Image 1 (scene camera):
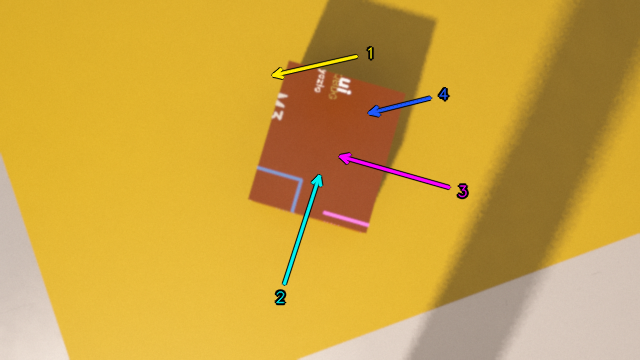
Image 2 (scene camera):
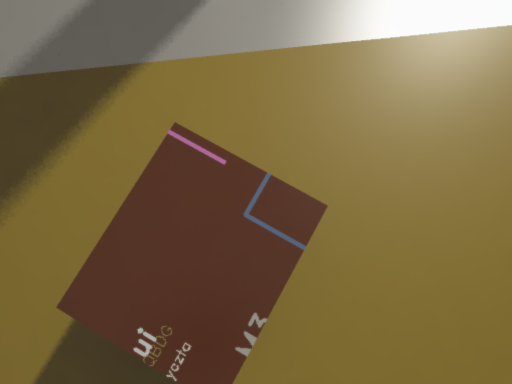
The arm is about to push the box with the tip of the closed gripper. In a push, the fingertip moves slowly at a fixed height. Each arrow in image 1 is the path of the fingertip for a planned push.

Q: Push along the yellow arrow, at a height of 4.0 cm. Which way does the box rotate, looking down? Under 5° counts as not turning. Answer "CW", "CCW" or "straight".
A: CCW
